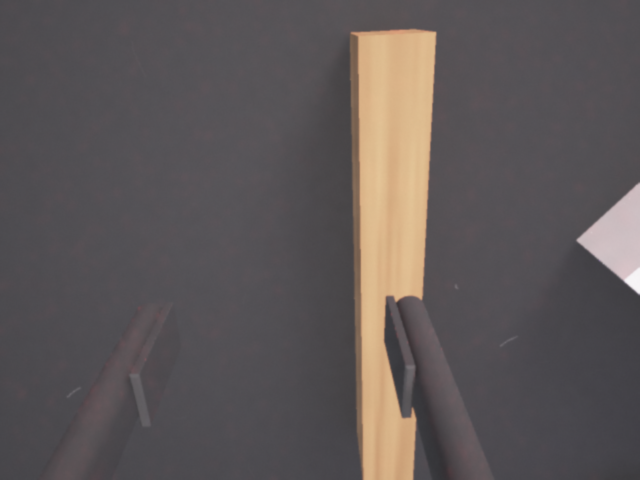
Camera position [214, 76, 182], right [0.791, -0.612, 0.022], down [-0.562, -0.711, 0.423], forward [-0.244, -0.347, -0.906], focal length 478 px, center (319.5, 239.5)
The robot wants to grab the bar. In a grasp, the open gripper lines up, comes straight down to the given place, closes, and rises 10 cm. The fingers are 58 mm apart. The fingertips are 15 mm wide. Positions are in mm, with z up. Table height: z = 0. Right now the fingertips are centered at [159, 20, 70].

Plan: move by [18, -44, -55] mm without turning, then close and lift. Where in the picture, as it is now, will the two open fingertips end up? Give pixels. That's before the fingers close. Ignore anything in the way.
[320, 291] and [462, 287]

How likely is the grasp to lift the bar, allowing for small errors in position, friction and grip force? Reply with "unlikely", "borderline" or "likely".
likely
